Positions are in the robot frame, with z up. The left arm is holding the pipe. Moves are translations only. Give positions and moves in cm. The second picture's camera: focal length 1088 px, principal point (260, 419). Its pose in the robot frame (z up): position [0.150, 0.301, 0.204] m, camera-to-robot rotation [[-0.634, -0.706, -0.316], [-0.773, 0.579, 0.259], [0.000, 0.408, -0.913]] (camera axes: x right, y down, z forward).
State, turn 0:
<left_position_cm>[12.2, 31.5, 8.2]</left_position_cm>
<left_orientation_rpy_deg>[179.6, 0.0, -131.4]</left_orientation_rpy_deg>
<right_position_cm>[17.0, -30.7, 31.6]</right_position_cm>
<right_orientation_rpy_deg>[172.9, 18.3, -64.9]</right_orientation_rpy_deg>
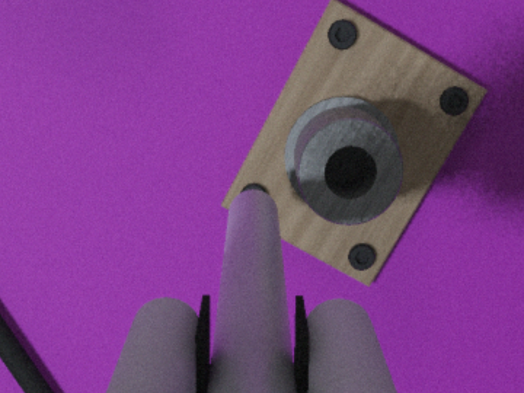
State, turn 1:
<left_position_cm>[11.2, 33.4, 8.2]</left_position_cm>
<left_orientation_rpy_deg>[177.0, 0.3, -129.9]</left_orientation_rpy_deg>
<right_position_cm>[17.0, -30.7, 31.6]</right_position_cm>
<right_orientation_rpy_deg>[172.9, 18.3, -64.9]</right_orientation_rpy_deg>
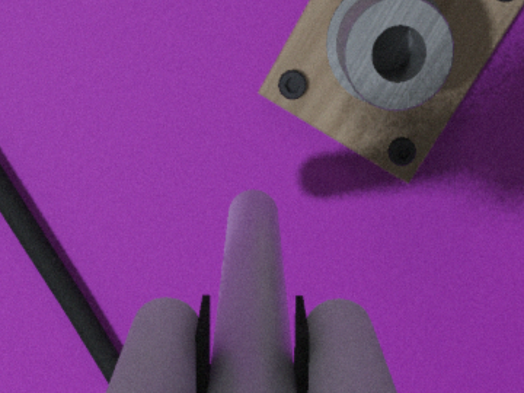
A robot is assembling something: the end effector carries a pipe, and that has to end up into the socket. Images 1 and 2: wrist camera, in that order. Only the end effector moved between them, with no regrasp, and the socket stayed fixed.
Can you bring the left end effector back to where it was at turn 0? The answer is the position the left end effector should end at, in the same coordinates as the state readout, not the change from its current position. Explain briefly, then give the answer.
Now at [11.2, 33.4, 8.2]
Move by [1.0, -1.9, 0.0]
x: 11.2 + 1.0 = 12.2
y: 33.4 - 1.9 = 31.5
z: 8.2 + 0.0 = 8.2
So: [12.2, 31.5, 8.2]
